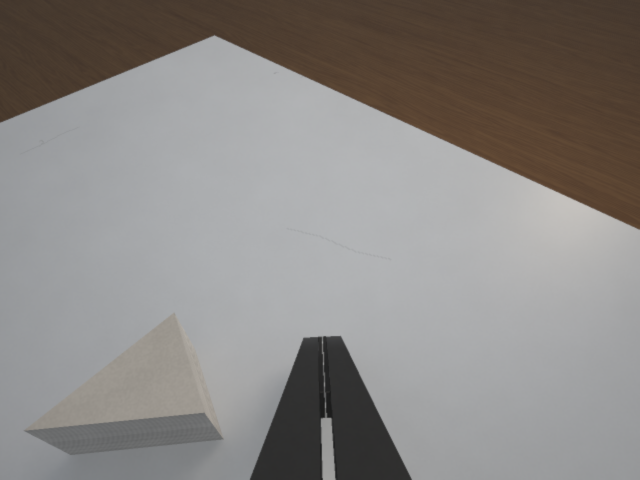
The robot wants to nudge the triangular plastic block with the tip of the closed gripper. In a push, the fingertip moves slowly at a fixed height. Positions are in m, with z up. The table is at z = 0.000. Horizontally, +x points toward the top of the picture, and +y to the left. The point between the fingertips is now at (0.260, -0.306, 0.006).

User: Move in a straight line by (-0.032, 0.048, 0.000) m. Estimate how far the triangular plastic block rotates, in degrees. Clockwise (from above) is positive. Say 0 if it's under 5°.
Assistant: 63

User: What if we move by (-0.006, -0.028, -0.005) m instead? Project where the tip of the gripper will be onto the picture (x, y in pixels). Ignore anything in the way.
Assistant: (409, 369)

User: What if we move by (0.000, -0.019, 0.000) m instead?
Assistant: (380, 345)
